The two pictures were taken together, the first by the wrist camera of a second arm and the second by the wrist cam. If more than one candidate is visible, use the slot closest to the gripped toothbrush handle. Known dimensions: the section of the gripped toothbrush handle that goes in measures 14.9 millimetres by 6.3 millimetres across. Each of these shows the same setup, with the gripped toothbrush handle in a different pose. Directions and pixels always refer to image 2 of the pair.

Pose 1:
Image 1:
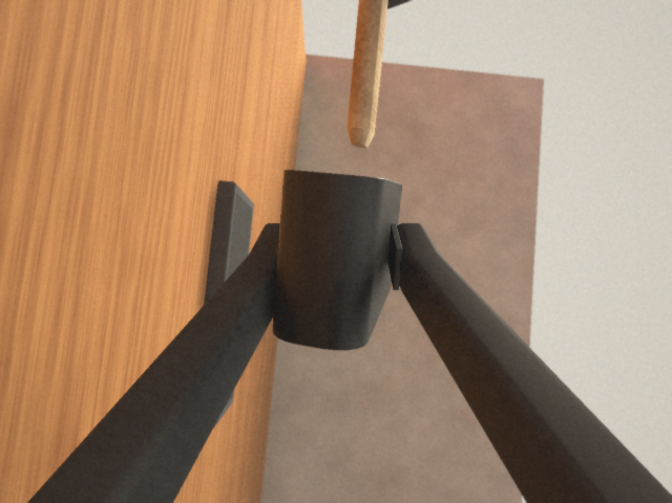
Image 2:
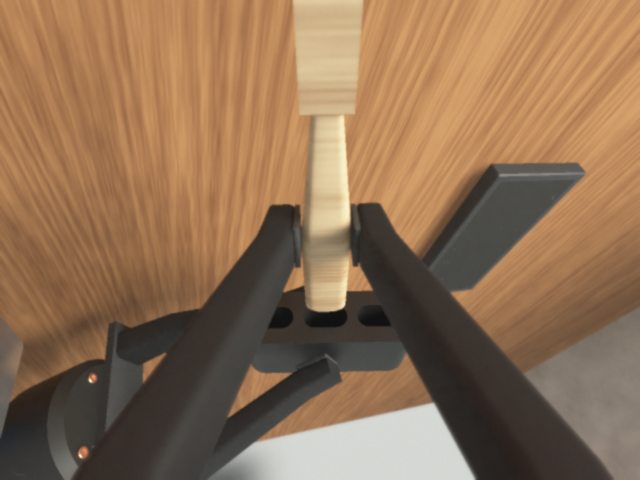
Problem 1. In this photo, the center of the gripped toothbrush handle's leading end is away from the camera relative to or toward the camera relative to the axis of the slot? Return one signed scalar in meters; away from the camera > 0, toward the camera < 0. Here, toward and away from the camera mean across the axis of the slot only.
0.000
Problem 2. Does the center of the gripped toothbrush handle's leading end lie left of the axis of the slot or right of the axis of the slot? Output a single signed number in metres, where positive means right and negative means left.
0.000
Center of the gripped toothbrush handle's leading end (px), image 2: (325,306)
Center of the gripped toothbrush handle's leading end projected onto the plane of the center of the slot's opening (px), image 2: (325,316)
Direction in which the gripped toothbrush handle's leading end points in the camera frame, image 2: [0.01, 0.57, 0.82]

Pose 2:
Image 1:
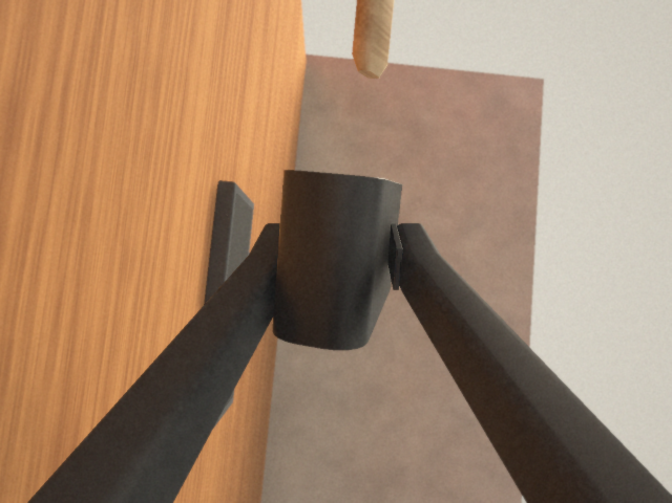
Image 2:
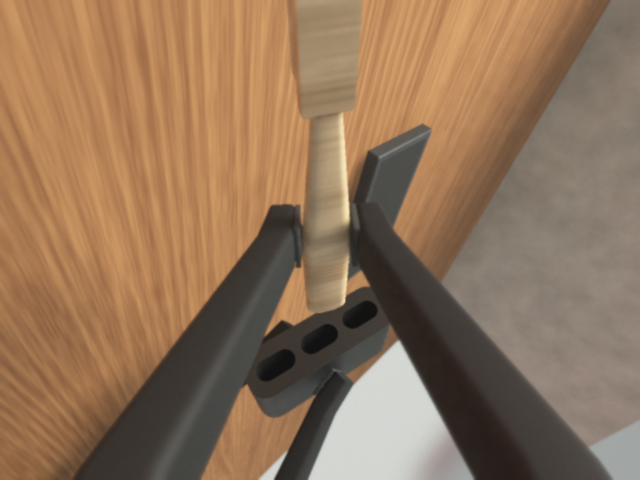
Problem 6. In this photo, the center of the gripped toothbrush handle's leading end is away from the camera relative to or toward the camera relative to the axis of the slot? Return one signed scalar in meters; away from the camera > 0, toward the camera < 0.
+0.002
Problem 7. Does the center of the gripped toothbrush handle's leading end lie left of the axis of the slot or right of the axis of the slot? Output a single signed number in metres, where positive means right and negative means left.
+0.003
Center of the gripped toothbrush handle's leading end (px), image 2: (325,306)
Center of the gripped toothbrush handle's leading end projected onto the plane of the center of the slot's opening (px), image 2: (325,335)
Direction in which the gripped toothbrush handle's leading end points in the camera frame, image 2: [0.01, 0.57, 0.82]

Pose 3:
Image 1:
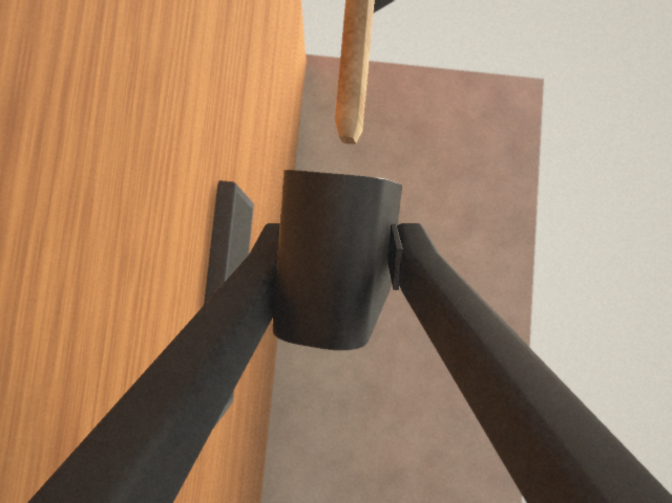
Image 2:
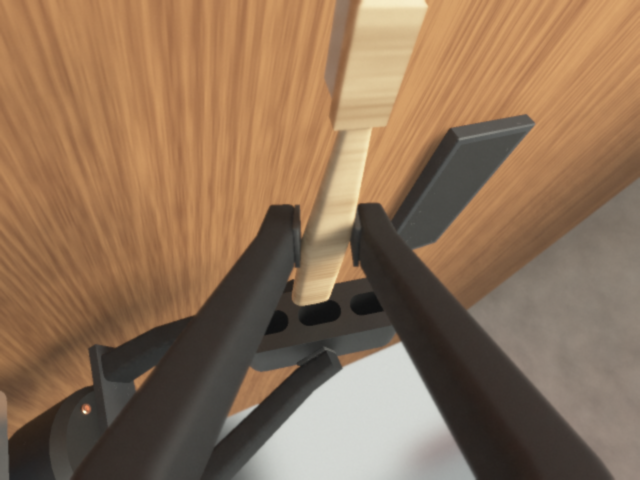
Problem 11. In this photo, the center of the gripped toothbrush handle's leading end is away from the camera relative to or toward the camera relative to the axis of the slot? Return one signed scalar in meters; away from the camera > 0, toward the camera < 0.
+0.002
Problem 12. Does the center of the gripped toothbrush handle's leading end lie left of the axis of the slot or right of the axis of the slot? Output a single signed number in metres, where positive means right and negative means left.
-0.004
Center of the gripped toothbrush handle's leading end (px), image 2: (309,299)
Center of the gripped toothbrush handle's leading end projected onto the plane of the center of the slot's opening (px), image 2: (309,308)
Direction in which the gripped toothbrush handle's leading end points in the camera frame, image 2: [-0.12, 0.51, 0.85]
